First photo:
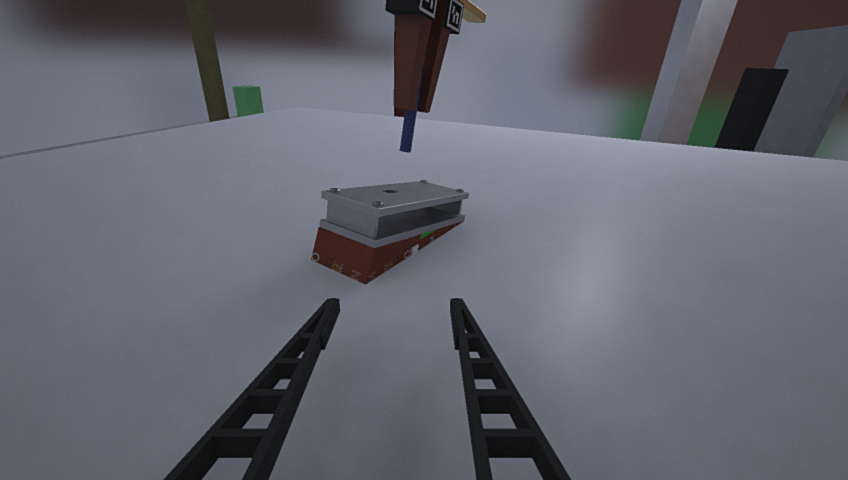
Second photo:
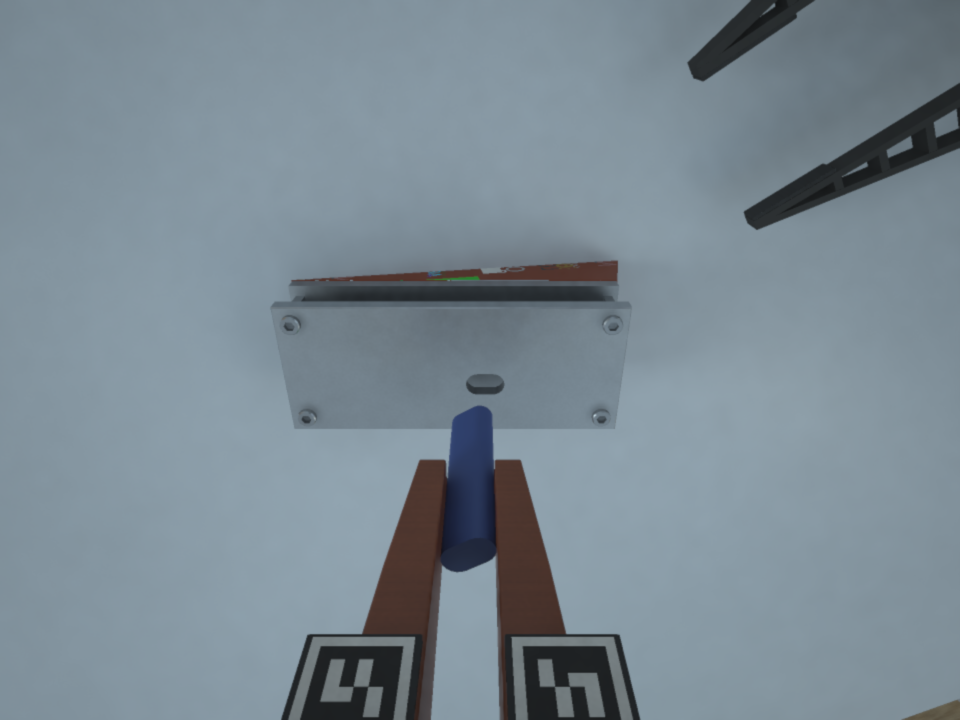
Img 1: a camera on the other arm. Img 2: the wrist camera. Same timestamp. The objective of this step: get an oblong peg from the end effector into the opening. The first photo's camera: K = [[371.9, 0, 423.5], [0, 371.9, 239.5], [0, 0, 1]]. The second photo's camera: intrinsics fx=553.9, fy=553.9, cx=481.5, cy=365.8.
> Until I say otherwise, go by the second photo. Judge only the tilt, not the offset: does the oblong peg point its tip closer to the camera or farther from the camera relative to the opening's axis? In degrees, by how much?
farther, 1 deg

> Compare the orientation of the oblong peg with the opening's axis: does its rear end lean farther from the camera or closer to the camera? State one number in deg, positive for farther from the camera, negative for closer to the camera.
-1

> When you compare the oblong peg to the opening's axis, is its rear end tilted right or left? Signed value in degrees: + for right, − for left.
0

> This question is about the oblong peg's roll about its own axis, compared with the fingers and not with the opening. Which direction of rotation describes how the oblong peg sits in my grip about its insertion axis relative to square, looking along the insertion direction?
Counterclockwise

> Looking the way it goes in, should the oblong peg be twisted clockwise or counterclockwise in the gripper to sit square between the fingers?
It should be twisted clockwise in the gripper.

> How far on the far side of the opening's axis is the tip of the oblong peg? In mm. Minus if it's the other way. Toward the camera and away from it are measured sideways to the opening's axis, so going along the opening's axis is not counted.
-5

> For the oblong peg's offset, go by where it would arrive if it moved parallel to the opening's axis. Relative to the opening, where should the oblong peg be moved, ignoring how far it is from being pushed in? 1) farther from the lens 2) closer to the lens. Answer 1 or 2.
1

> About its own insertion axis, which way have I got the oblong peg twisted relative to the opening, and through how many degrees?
Counterclockwise, through 30 degrees.

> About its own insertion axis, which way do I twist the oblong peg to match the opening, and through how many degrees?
Clockwise, through 30 degrees.
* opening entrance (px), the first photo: [390, 191]
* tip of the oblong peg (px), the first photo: [405, 151]
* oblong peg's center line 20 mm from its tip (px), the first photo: [409, 119]
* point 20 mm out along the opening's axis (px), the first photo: [394, 161]
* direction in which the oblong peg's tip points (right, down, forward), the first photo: [-0.16, 0.93, 0.32]
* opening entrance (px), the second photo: [485, 384]
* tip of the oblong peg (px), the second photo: [472, 420]
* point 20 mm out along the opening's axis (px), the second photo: [485, 419]
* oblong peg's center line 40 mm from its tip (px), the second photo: [469, 523]
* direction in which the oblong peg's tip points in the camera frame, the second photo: [0.00, -0.47, 0.89]
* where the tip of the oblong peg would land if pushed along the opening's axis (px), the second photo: [473, 371]
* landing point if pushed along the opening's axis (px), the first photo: [400, 192]
